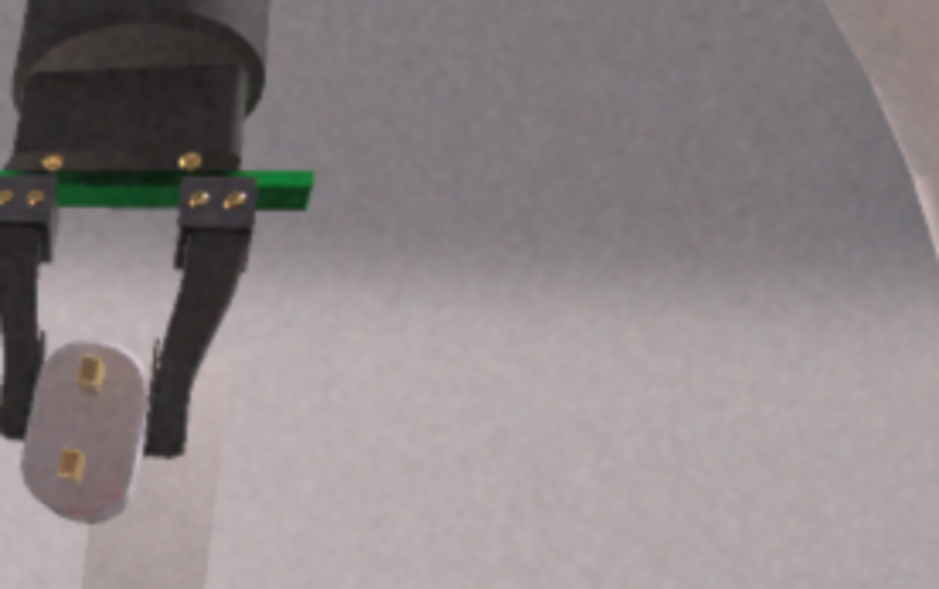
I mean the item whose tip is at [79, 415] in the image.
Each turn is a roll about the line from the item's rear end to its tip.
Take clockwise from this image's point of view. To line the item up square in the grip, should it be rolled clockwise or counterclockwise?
counterclockwise
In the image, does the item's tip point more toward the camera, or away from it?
toward
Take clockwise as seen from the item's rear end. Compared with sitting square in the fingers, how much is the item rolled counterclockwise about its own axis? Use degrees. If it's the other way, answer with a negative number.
+5
